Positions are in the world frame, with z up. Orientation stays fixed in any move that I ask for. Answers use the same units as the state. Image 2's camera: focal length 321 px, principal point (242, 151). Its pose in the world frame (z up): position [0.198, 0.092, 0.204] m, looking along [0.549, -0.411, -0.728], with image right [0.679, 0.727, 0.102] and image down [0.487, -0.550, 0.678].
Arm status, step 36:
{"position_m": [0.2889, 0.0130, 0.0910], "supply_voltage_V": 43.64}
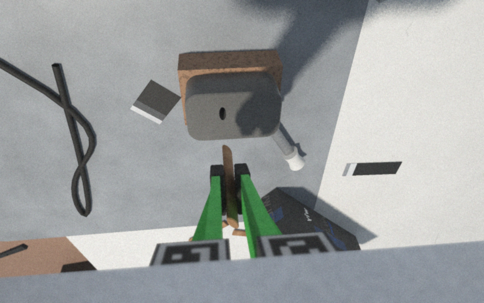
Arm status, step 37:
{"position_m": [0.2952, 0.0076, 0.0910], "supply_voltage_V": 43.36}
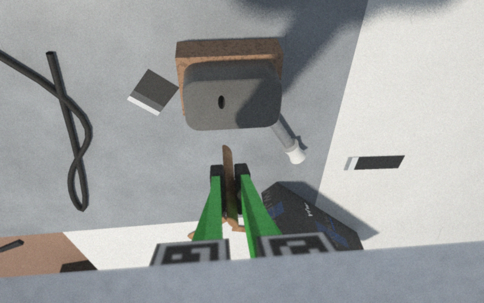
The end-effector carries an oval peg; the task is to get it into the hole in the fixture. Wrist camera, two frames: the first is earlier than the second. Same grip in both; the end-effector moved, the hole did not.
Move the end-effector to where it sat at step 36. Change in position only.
[-0.0063, 0.0054, 0.0000]
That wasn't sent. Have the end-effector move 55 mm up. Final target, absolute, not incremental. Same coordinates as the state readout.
[0.2952, 0.0076, 0.1460]
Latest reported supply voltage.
43.36 V
